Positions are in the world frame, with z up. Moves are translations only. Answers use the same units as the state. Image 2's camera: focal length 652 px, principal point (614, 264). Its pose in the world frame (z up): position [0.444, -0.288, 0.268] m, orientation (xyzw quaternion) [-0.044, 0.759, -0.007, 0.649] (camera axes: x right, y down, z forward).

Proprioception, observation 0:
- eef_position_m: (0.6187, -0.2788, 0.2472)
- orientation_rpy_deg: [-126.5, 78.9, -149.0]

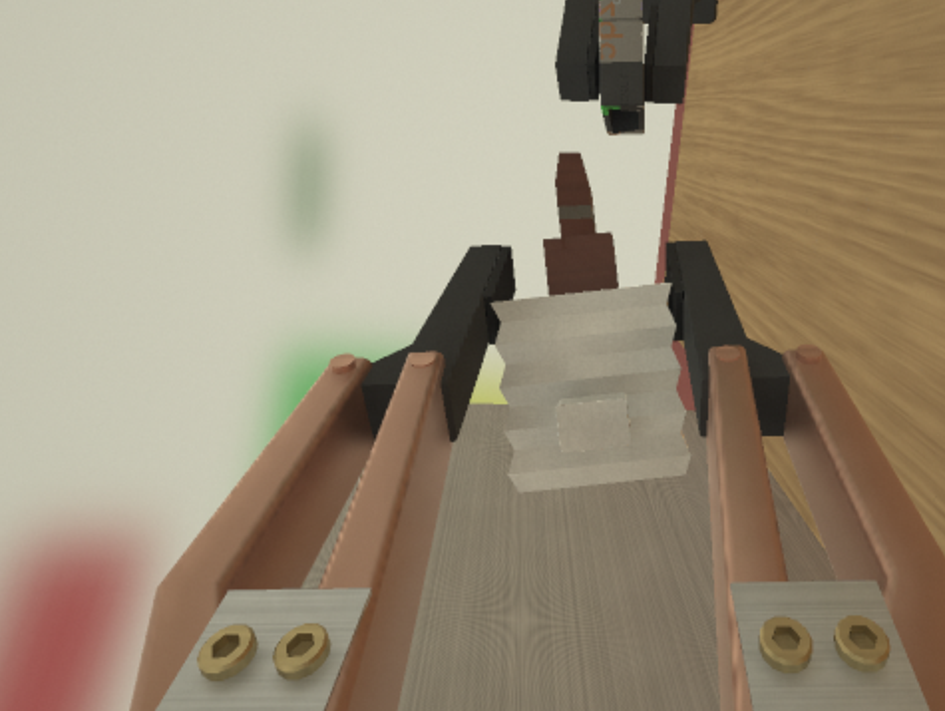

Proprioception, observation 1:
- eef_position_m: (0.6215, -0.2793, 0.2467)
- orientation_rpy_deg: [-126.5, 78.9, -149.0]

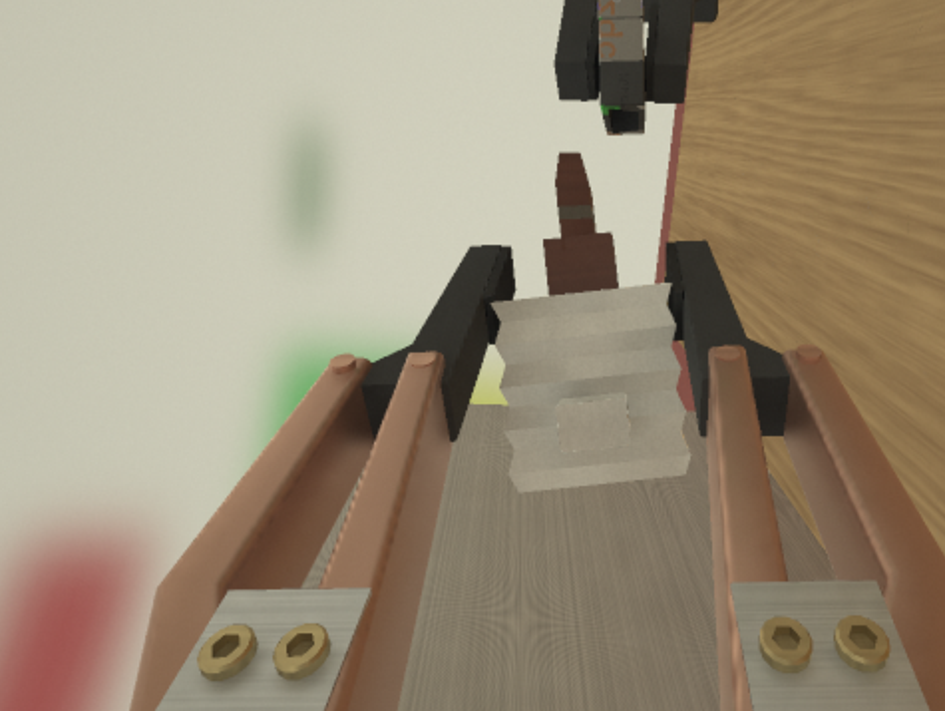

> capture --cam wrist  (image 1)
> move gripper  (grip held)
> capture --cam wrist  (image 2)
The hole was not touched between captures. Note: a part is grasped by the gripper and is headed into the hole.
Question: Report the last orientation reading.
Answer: [-126.5, 78.9, -149.0]

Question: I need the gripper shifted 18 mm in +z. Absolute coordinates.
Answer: (0.6215, -0.2793, 0.2647)
